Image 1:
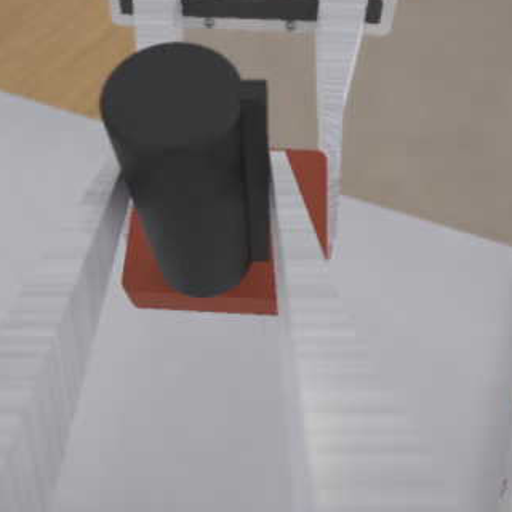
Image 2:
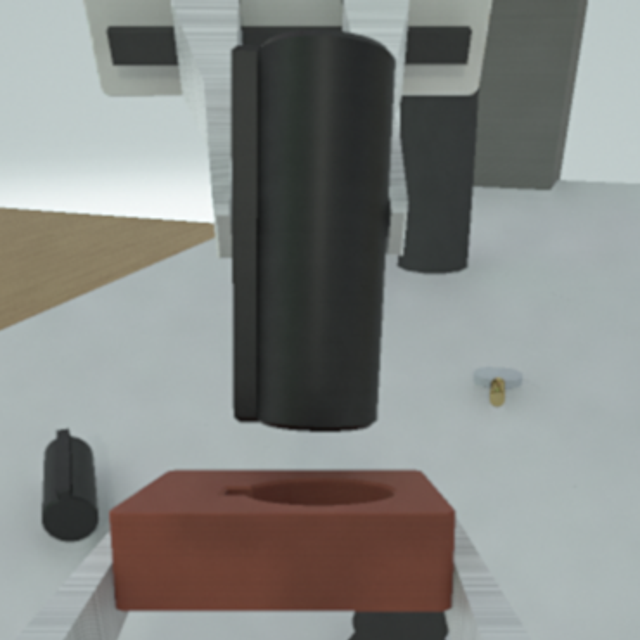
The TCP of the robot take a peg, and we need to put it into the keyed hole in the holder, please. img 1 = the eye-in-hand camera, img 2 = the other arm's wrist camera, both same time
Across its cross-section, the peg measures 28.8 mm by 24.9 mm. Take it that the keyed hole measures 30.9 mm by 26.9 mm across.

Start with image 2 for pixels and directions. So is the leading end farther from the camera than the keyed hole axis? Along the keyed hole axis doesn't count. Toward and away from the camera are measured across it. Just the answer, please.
yes

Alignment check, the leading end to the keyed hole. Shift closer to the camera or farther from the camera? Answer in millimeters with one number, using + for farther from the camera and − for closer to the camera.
-17.7

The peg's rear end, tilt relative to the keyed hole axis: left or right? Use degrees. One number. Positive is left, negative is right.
-2

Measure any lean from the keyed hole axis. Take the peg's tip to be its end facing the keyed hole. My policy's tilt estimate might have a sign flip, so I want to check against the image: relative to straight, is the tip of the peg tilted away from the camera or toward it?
The tip is tilted away from the camera.

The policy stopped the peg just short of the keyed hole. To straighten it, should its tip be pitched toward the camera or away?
Its tip should be pitched toward the camera.

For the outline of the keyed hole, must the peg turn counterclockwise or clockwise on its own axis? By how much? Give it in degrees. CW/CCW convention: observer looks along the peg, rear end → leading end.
clockwise, 3°

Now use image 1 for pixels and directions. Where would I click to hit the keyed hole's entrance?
(209, 206)

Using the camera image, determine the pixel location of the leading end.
(204, 253)

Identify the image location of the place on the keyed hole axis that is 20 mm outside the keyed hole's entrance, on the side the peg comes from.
(204, 174)

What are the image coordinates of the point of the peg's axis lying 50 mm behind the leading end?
(181, 142)

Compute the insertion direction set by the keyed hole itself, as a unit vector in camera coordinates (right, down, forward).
[0.02, 0.45, 0.89]

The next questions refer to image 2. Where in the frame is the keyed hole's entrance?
(320, 490)

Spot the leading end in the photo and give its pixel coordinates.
(315, 422)

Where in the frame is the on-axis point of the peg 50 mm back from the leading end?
(323, 149)

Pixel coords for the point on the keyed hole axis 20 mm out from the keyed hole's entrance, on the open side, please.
(319, 377)

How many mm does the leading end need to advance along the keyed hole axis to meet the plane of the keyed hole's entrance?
10.7 mm

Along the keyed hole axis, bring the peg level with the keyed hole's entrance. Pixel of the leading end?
(316, 475)

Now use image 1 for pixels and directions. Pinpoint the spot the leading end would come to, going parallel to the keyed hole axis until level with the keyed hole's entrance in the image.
(207, 266)
